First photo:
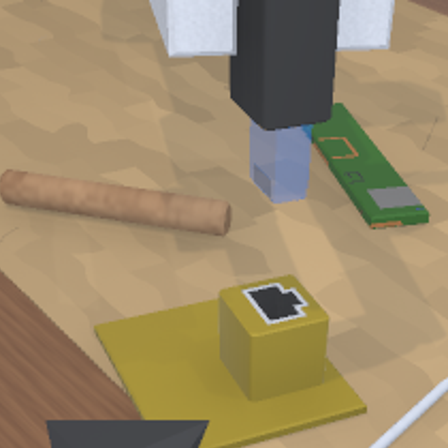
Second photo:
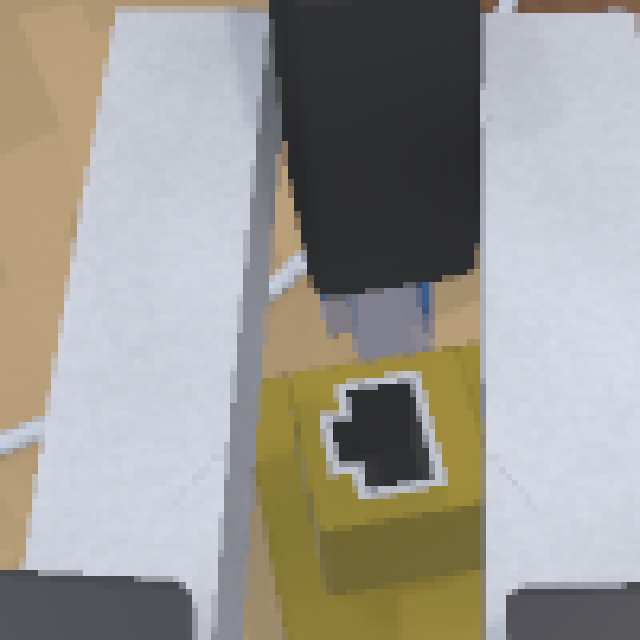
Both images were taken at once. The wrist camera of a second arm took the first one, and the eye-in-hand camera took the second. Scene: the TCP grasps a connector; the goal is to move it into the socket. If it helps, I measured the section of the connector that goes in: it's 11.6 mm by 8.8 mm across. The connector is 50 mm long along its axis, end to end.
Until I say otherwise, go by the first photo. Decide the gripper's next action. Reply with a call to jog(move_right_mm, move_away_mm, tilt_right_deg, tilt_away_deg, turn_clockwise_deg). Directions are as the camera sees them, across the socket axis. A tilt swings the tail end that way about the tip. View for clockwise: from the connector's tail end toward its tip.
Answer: jog(0.1, -0.1, 0, 0, 0)
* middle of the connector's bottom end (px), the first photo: (277, 188)
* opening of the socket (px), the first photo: (273, 303)
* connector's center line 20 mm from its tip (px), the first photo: (280, 81)
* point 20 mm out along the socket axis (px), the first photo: (276, 215)
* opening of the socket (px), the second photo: (389, 434)
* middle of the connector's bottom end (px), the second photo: (383, 304)
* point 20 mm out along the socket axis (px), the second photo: (384, 334)
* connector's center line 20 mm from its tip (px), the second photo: (377, 175)
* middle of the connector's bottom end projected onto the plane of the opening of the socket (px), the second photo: (390, 434)
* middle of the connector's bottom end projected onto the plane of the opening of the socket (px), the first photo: (272, 302)
